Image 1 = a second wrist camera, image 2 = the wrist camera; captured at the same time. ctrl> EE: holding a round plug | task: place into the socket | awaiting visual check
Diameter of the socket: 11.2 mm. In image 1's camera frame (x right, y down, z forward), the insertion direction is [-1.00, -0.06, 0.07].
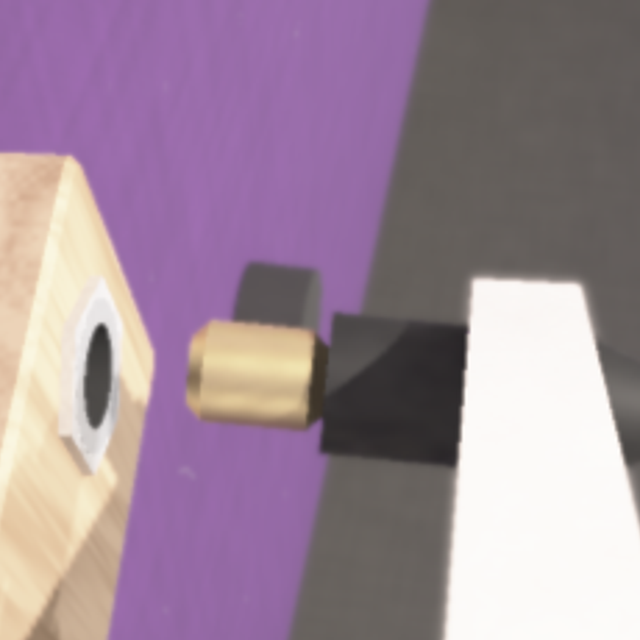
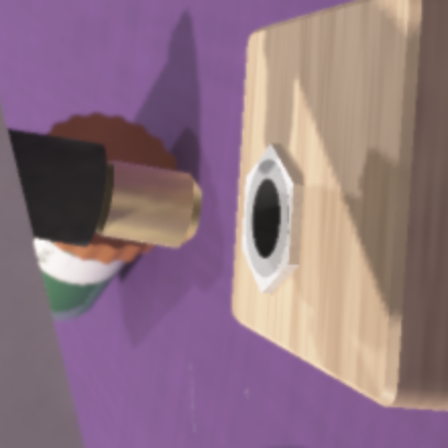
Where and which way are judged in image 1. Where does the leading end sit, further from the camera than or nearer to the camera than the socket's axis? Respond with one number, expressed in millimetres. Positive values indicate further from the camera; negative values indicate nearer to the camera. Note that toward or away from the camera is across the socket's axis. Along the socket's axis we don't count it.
0.7
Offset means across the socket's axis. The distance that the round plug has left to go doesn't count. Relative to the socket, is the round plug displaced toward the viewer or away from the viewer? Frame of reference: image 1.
Away from the viewer
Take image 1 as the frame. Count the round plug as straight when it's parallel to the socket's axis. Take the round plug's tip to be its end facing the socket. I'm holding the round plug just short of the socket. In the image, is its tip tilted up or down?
Up
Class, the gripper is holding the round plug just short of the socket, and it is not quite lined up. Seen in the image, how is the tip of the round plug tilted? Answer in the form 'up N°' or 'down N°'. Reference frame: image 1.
up 2°
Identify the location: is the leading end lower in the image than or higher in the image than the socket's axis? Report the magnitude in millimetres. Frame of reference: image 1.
1.3 mm higher
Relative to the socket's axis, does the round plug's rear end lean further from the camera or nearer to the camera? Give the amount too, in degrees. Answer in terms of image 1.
6 deg further
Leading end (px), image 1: [191, 369]
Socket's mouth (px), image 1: [98, 376]
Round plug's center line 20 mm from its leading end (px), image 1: [382, 388]
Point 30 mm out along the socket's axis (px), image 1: [386, 392]
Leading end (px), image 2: [192, 212]
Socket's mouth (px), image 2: [266, 218]
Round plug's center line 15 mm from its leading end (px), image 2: [86, 194]
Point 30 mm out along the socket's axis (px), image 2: [47, 205]
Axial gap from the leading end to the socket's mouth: 9.5 mm
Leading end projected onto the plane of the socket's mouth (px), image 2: [262, 216]
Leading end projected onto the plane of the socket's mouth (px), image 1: [101, 364]
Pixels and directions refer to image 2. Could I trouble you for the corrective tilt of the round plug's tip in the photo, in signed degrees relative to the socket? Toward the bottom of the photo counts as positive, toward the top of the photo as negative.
-6°
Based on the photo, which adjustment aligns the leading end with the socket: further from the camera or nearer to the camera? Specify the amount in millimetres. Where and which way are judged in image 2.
1.4 mm nearer
